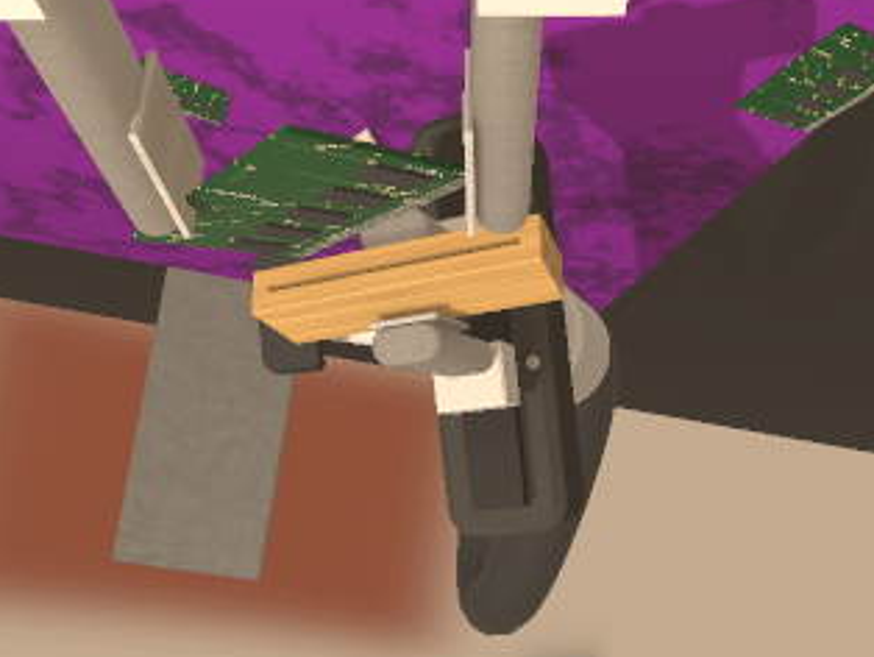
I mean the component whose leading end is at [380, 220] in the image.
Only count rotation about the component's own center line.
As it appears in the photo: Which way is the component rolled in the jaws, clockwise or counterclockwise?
Counterclockwise

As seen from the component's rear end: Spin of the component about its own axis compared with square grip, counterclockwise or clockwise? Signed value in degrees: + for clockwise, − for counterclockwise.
-6.5
